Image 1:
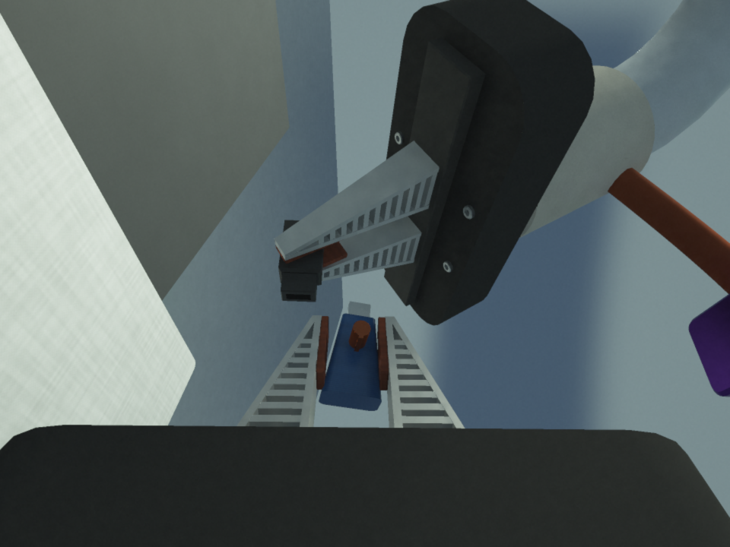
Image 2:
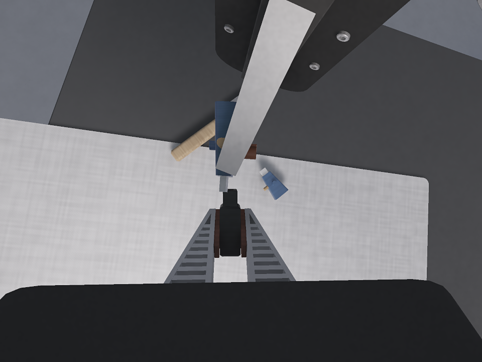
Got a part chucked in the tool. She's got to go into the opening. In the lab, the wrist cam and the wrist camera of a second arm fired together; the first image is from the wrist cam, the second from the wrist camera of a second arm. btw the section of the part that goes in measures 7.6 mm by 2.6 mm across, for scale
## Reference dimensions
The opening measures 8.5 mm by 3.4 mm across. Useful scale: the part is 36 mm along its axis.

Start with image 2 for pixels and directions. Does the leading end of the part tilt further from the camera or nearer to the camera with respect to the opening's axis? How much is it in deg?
4 deg nearer
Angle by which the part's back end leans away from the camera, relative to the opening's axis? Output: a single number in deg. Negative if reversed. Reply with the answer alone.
4
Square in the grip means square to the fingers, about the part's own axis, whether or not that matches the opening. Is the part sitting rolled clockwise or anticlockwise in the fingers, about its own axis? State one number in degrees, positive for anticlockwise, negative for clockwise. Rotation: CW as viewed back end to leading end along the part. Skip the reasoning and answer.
-9
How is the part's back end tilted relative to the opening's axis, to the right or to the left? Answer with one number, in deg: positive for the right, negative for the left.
4
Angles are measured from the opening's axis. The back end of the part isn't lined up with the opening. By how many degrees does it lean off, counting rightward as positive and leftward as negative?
+4°
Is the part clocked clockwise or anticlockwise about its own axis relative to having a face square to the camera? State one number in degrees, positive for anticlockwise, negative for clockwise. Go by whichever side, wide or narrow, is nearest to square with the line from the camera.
-7
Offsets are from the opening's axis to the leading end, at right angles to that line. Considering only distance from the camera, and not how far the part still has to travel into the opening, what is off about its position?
It is too close to the camera
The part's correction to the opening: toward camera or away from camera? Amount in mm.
Away from camera, 21.3 mm.
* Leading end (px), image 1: (359, 304)
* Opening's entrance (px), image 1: (298, 296)
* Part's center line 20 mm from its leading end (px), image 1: (354, 355)
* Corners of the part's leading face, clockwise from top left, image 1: (349, 300), (370, 304), (369, 308), (348, 305)
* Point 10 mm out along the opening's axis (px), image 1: (295, 322)
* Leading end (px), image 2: (223, 191)
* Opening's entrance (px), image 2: (230, 189)
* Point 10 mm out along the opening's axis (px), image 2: (230, 169)
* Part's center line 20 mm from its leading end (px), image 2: (226, 144)
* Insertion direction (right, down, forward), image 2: [0.00, 1.00, 0.04]
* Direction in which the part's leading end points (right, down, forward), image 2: [-0.07, 1.00, -0.04]
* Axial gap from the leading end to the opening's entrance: 0.5 mm
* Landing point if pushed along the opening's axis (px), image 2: (223, 193)
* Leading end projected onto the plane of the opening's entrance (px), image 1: (359, 303)
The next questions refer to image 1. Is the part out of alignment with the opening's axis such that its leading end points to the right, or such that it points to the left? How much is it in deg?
5 deg right
